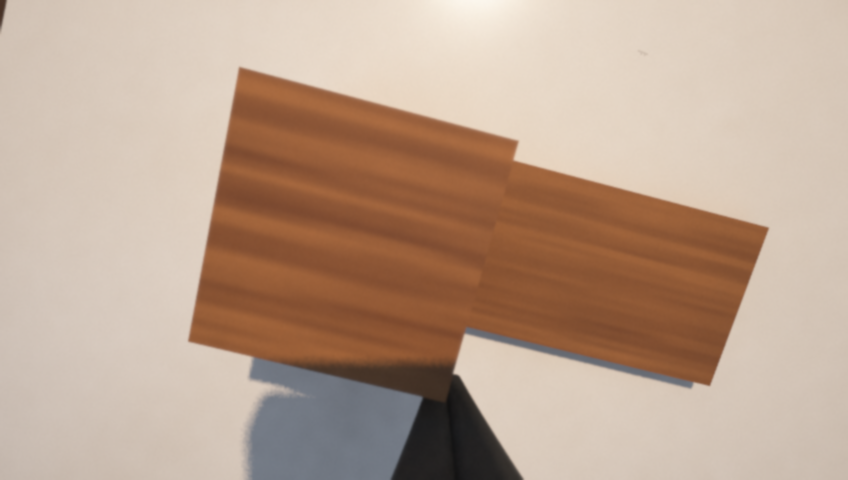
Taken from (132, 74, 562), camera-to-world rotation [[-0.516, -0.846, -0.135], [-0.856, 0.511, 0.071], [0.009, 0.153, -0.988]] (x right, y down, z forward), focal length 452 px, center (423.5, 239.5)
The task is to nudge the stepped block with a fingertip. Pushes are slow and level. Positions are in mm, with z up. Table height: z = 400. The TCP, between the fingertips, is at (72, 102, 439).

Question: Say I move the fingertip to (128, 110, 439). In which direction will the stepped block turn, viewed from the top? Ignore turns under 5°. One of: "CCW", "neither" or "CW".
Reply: CW

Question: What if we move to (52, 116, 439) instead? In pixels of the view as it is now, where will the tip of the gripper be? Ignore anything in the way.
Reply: (438, 472)

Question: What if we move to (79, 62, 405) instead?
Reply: (524, 280)
